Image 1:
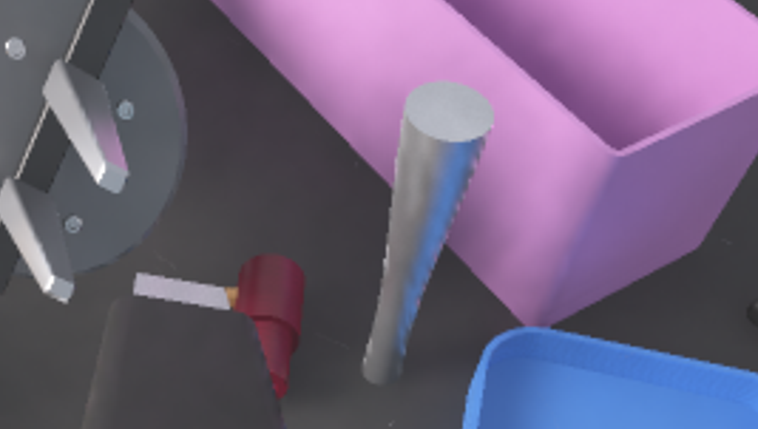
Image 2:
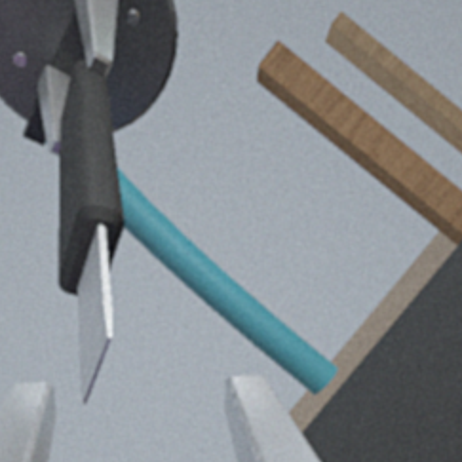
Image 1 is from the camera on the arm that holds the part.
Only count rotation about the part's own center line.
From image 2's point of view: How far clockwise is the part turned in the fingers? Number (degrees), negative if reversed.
-10
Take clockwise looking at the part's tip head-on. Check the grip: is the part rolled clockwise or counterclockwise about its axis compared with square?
counterclockwise
